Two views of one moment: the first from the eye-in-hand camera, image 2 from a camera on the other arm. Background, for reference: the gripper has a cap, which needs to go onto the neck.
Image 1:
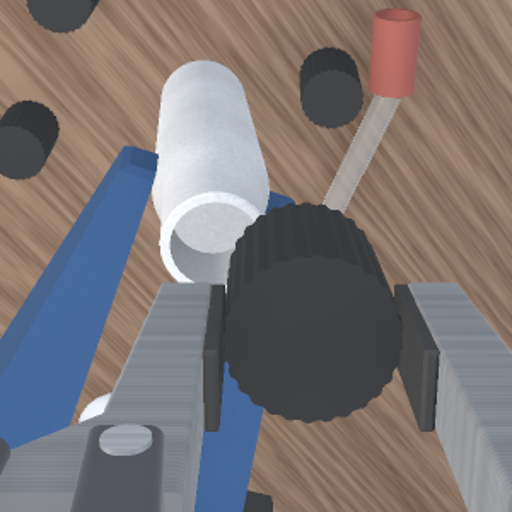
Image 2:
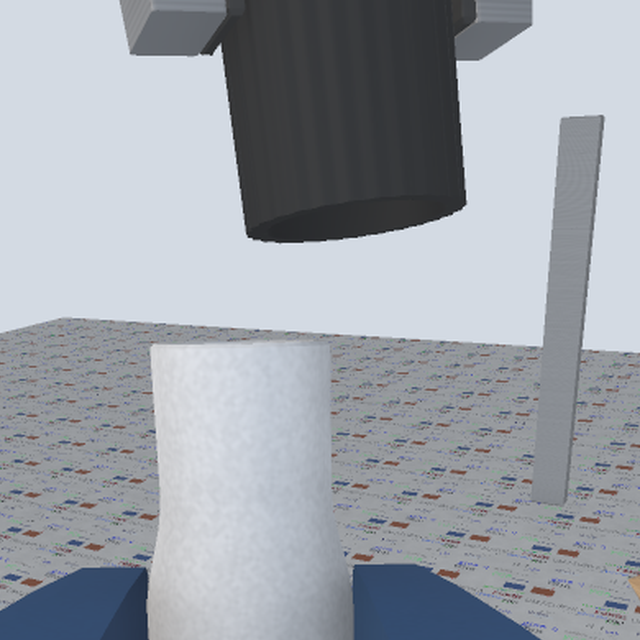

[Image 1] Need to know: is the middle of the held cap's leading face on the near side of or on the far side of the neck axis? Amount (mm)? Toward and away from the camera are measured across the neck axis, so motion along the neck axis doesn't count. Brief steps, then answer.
Image 1: leading end at [302, 274], neck at [215, 245]
Image 2: leading end at [355, 221], neck at [240, 342]
Let g be the gap along the axis, d the offset away from image 1's camera, and s the offset to the right in image 1
s ≈ 13.4 mm
In image 1 it looks 5.9 mm out along the axis: 0.38 g + 0.92 d - 0.11 s = 5.9
In image 2 it looks 12.4 mm out along the axis: 1.0 g - 0.01 d + 0.01 s = 12.4
Solving: g = 12.3 mm, d = 2.9 mm
Answer: Far side, 2.9 mm

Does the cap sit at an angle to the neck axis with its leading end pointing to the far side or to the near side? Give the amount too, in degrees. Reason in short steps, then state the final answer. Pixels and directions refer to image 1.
If it were straight, the cap would be seen about 26° from end-on
It's seen about 20° from end-on
Its back end leans 26 - 20 = 6° to the near side, so its leading end points to the far side
Answer: Far side, 6 deg

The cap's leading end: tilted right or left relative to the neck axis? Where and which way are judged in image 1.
Right

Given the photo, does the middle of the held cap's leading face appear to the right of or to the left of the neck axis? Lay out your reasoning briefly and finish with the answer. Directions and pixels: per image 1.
Leading end at [302, 274], neck at [215, 245]
Gap along the axis ≈ 12.4 mm
Pushed straight on, it lands at [293, 244]
Its miss has a component of 76.7 px right
Scale that way ≈ 5.74 px/mm
Offset = 76.7 / 5.74 = 13.4 mm
Answer: Right
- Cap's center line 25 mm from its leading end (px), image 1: [312, 335]
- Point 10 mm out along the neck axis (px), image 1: [217, 268]
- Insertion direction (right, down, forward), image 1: [-0.08, -0.38, 0.92]
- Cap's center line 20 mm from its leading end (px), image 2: [334, 15]
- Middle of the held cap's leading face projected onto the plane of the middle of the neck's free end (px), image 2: [355, 339]

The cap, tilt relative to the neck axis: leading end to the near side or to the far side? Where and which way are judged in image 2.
Near side

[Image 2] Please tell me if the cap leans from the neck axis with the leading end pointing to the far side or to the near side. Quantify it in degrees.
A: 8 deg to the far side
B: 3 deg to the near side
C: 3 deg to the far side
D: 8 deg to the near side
B
